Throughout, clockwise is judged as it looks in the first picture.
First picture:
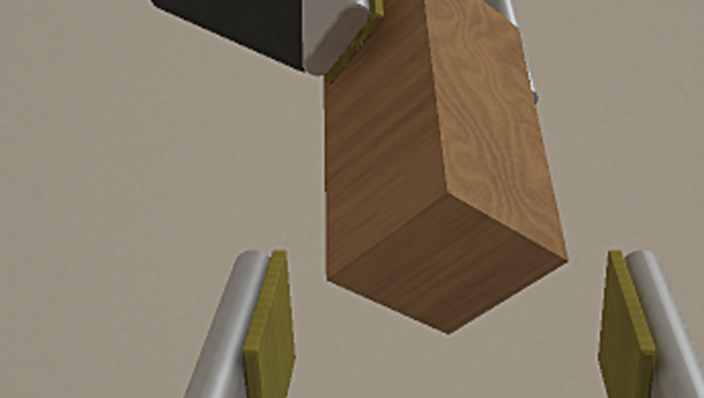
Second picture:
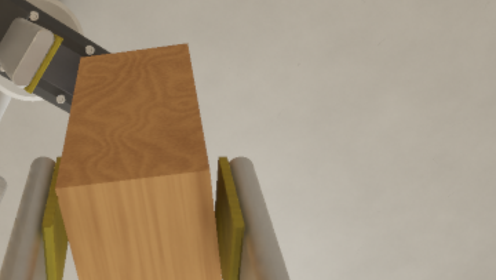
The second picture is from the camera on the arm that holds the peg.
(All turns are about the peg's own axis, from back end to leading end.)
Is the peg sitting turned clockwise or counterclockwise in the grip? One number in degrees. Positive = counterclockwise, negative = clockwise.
-8

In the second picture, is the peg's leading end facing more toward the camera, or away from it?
Away
